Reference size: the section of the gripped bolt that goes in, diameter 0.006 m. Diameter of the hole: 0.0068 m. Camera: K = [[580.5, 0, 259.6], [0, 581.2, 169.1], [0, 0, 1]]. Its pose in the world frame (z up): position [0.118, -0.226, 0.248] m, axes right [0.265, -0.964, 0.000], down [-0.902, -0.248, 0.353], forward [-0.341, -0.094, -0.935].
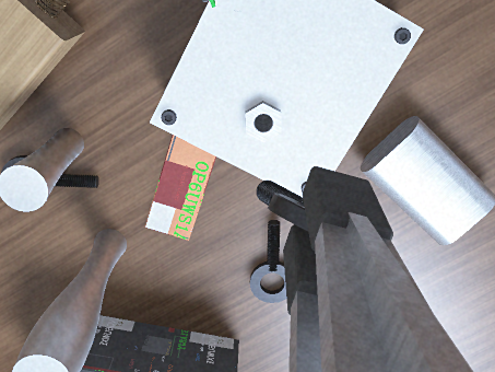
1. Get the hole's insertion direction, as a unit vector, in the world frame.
[0.00, 0.00, -1.00]
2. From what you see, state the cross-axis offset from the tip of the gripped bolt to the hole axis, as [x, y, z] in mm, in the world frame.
[-1.3, 0.0, 0.0]
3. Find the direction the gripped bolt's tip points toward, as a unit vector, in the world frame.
[-0.25, 0.27, -0.93]
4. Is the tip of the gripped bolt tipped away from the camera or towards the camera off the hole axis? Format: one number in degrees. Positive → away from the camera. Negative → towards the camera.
10
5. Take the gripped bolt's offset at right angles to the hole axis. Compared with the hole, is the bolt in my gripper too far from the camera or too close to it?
It's too close to the camera.
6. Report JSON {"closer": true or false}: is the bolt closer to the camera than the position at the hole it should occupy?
{"closer": true}
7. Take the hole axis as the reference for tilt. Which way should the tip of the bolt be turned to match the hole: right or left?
Right
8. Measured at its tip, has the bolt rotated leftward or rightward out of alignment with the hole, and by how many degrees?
Leftward, 19°
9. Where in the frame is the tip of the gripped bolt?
[266, 190]
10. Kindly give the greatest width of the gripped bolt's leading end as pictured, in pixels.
23 px
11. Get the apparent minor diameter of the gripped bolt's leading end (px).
20 px
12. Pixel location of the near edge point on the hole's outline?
[263, 114]
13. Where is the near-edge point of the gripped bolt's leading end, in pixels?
[265, 179]
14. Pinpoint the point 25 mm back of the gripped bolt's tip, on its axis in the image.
[305, 214]
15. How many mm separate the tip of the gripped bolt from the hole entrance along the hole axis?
66.7 mm
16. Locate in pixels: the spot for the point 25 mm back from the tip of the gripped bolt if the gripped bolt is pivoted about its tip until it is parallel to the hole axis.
[267, 235]
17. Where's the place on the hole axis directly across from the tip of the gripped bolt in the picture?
[265, 195]
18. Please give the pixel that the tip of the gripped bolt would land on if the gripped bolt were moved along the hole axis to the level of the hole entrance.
[264, 119]
